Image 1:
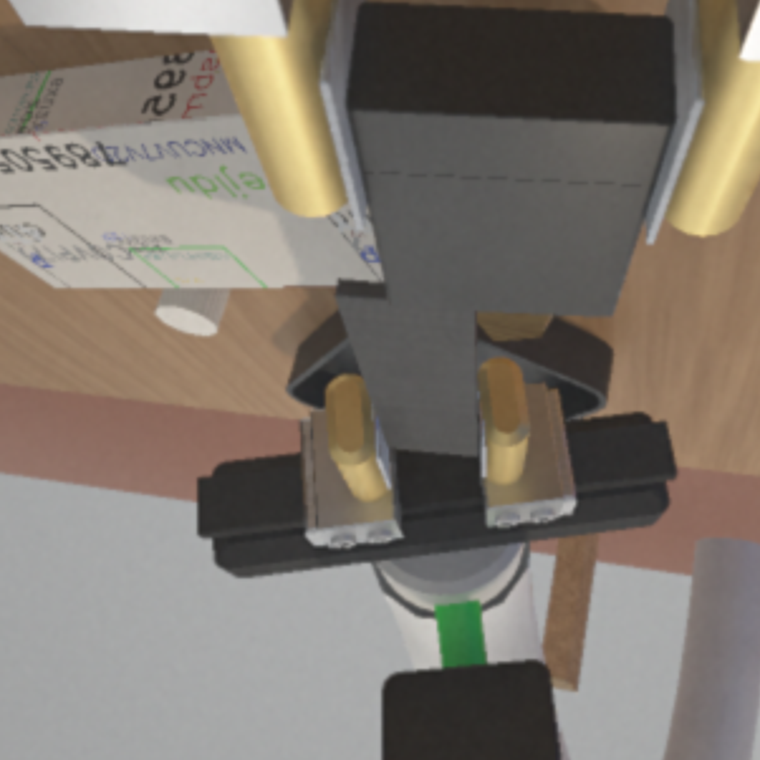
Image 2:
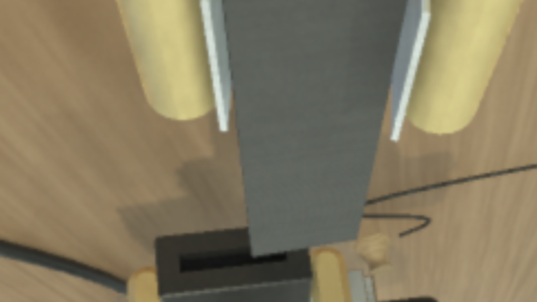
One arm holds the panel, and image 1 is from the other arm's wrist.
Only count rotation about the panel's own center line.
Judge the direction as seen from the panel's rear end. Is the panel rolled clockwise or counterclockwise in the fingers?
counterclockwise
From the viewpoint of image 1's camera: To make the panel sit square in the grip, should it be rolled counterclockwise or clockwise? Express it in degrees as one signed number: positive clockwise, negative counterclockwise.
-13
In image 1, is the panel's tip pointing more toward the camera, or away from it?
toward
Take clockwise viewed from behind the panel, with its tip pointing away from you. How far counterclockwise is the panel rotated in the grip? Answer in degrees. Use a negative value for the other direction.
13
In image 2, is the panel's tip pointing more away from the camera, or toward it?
away
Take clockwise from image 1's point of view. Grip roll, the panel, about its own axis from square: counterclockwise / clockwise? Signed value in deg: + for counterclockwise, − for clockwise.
-13
